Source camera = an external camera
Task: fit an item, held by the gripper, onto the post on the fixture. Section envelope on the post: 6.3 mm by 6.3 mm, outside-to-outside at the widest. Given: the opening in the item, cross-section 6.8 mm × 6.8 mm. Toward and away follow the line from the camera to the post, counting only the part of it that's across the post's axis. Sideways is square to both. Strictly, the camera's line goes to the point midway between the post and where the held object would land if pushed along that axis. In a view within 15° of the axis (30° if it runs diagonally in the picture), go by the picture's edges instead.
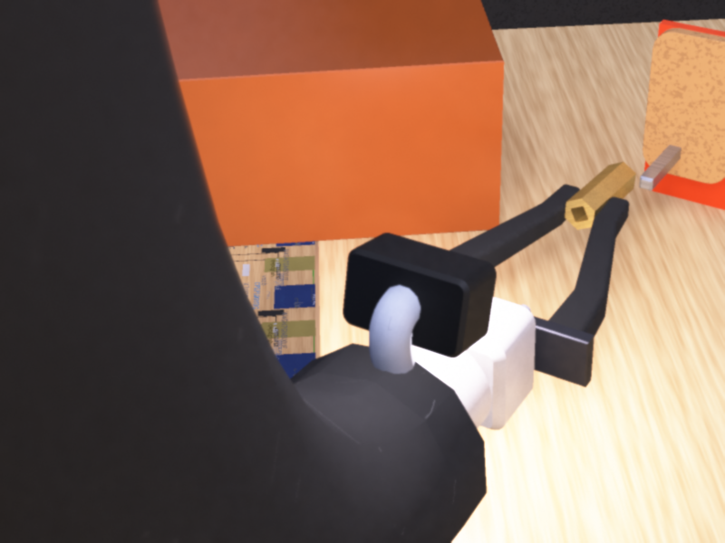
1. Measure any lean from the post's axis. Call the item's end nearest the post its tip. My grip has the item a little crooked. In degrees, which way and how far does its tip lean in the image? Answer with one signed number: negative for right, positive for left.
-3°

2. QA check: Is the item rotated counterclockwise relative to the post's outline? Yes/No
Yes

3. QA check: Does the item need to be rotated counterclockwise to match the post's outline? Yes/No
No

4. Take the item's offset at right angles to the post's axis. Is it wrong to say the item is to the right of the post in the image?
Yes

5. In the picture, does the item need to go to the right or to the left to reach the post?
It needs to go to the right.

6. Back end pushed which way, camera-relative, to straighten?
Away from the camera.

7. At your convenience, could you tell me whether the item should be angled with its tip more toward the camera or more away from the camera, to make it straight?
Toward

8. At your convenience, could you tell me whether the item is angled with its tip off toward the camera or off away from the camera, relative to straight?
Away
